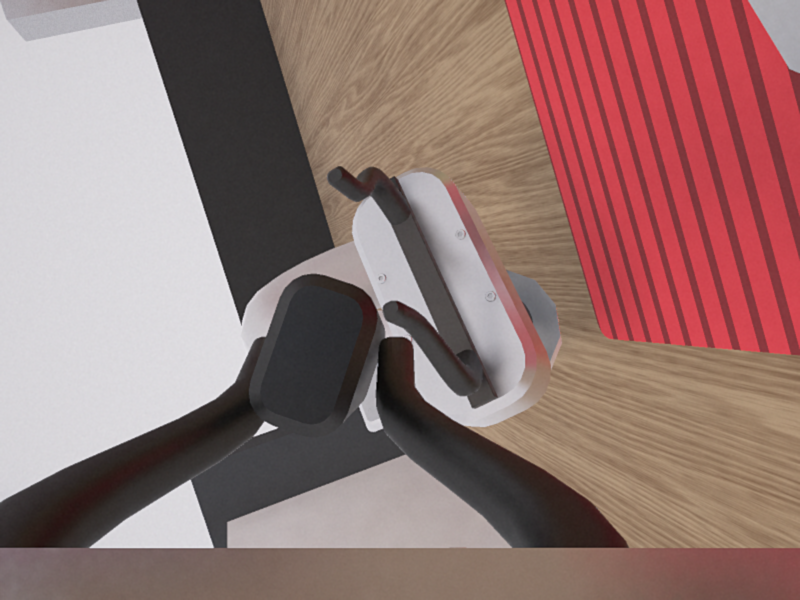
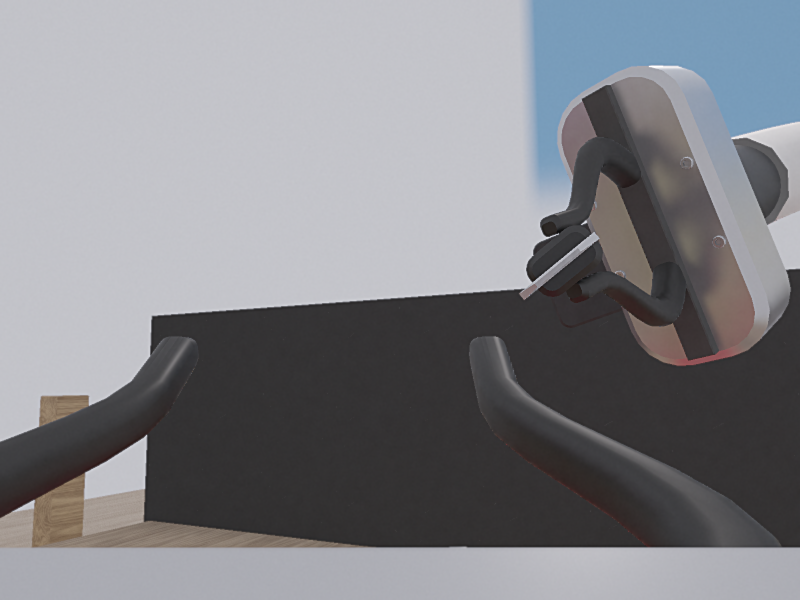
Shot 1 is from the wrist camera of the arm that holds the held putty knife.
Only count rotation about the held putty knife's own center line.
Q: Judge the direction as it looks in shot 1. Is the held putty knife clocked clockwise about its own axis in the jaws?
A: Yes
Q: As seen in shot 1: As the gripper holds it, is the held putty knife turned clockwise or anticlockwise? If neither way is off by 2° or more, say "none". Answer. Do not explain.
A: Clockwise
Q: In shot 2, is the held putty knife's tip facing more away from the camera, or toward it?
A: Toward
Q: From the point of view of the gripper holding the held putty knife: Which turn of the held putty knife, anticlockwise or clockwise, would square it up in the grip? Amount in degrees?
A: 18° anticlockwise
